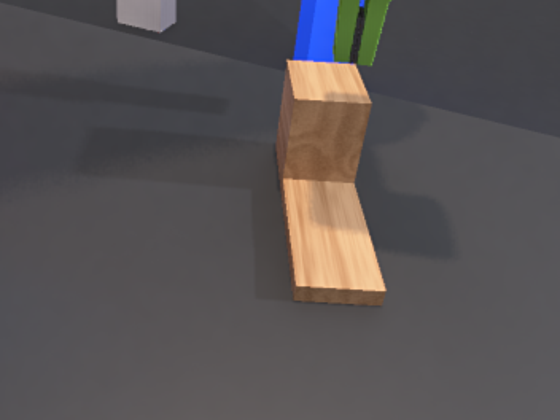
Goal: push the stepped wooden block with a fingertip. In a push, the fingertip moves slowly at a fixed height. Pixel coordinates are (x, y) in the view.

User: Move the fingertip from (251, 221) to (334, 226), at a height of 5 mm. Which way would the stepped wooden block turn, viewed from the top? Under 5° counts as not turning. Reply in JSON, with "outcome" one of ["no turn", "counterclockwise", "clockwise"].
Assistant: {"outcome": "counterclockwise"}
